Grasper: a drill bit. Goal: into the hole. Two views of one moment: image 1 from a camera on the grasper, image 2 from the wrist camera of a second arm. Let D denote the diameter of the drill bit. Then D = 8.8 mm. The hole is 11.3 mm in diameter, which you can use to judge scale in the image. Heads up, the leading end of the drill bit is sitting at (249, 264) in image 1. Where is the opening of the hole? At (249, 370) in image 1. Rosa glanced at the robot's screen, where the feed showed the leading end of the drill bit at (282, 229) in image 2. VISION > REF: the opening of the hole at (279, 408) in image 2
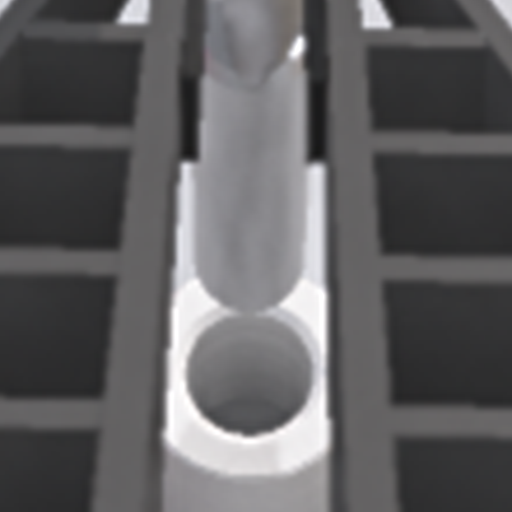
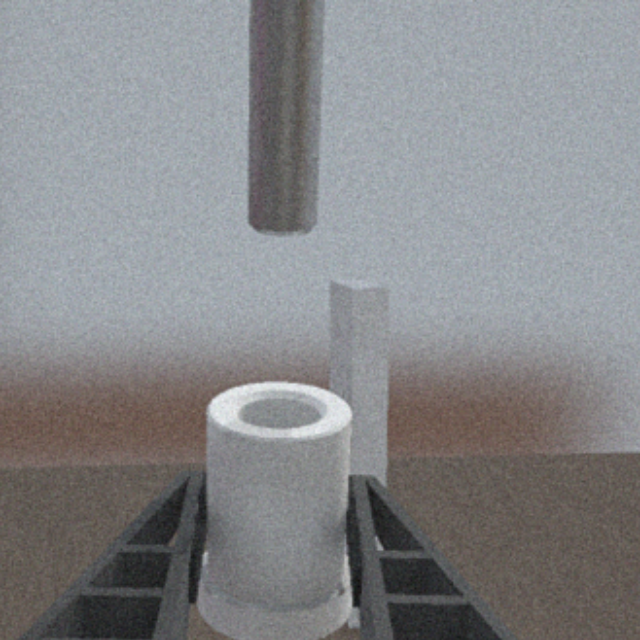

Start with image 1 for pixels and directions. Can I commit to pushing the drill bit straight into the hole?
Yes. It's lined up and straight, so push it straight in.
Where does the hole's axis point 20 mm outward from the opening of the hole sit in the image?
(251, 288)
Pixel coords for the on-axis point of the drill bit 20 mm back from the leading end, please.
(251, 165)
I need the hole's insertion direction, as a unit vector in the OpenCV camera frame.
[-0.01, 0.49, 0.87]
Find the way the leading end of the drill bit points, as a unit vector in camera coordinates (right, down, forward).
[-0.01, 0.49, 0.87]
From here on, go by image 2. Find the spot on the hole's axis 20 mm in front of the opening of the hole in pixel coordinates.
(282, 264)
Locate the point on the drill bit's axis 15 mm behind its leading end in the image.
(285, 106)
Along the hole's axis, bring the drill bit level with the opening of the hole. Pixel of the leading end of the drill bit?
(278, 407)
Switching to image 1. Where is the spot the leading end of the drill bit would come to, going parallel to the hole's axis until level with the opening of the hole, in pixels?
(247, 366)
